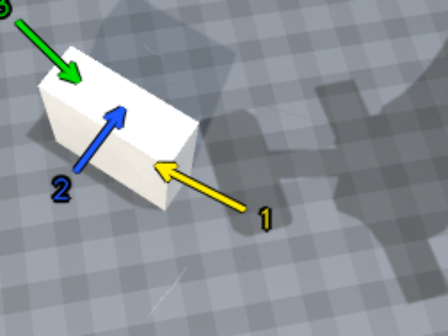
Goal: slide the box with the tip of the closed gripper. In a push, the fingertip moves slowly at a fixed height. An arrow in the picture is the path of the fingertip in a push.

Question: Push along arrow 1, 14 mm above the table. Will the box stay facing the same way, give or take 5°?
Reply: Yes.
